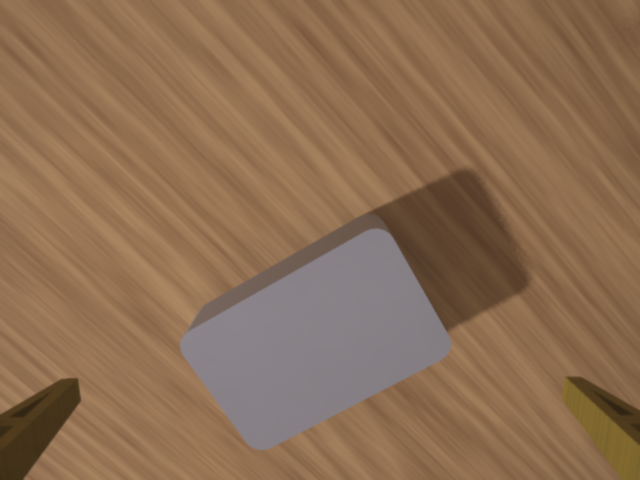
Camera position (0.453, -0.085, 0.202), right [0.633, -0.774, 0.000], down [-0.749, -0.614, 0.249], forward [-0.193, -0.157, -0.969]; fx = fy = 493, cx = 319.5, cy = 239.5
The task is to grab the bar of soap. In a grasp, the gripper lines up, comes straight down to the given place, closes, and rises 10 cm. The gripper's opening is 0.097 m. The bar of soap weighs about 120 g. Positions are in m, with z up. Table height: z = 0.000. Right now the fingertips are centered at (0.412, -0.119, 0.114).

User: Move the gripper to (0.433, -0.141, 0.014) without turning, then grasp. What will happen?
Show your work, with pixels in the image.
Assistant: Open fingertips: (273, 246) and (518, 245)
Their height above the table: 0.014 m
Way in: clear.
The fingers overlap it by 0.014 m from their tips.
They meet a corner or a slope.
That's too steep for friction to hold.
Answer: It slips out as the fingers close.
